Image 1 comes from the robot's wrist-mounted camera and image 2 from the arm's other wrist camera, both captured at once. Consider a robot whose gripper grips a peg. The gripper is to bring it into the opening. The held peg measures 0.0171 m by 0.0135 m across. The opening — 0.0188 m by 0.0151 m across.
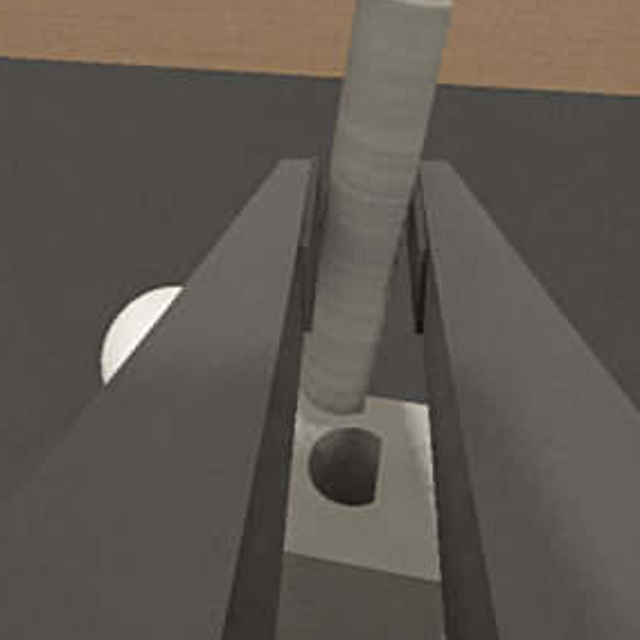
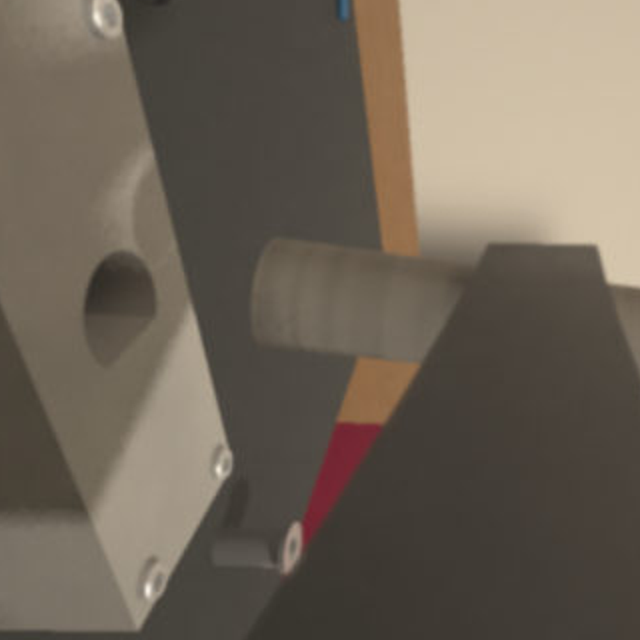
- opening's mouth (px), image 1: [351, 464]
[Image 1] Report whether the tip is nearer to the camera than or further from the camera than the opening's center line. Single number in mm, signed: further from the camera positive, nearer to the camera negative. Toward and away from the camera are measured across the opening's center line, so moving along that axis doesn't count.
1.7
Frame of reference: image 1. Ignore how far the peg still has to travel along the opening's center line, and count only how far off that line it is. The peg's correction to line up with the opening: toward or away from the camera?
Toward
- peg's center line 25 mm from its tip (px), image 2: [435, 313]
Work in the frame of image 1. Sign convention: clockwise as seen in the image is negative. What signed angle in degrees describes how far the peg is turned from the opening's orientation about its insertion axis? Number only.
7
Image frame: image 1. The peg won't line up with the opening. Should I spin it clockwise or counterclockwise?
Spin it 7° clockwise.
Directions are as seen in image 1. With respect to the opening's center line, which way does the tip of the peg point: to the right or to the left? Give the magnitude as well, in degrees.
5 degrees left
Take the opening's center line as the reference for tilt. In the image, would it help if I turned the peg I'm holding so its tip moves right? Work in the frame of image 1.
Yes
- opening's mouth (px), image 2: [123, 311]
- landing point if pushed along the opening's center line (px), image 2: [120, 284]
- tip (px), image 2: [271, 292]
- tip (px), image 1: [339, 379]
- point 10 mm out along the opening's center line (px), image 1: [354, 431]
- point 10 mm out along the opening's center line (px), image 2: [191, 314]
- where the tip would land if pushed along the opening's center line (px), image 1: [334, 456]
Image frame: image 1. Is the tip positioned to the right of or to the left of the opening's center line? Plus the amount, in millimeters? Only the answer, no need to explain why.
3.9 mm left
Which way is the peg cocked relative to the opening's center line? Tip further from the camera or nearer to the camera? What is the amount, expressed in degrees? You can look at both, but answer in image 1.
0 degrees
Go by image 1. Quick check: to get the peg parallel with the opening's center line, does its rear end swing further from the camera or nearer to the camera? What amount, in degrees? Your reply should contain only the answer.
0 degrees
